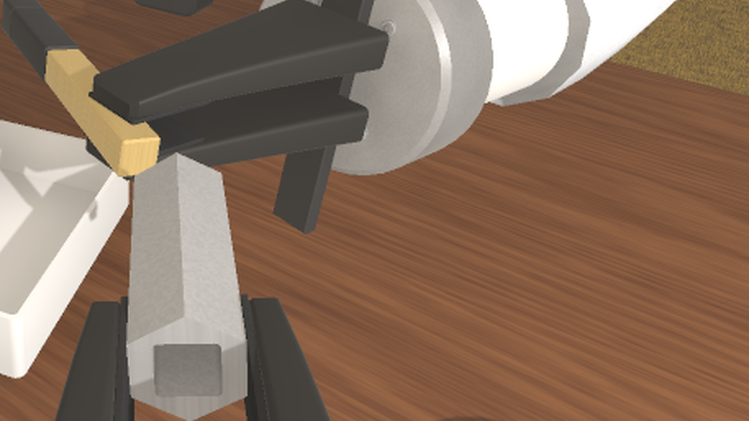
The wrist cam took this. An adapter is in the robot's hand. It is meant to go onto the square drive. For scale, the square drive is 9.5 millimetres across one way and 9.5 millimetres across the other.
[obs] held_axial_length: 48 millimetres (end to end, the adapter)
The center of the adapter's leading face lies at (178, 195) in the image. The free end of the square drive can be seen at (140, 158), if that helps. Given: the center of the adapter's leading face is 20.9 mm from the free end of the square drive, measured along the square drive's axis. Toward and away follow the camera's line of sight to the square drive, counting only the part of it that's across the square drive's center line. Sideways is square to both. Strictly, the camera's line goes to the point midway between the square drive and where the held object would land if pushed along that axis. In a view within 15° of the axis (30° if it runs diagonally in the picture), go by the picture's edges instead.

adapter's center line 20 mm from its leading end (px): (181, 255)
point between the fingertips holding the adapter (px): (185, 337)
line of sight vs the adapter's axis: 32 degrees
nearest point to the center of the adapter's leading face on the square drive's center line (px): (183, 209)
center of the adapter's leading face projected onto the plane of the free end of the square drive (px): (135, 144)
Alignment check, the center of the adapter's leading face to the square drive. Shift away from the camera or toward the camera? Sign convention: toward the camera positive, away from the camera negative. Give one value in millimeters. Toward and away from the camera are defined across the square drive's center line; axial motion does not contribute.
-4
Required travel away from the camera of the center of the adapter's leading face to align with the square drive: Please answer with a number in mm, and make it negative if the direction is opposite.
4
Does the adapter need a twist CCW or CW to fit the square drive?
It needs an 11° twist CW.
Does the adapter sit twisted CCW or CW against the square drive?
It sits twisted 11° CCW.
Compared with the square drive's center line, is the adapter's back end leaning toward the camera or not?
yes
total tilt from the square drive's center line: 26 degrees
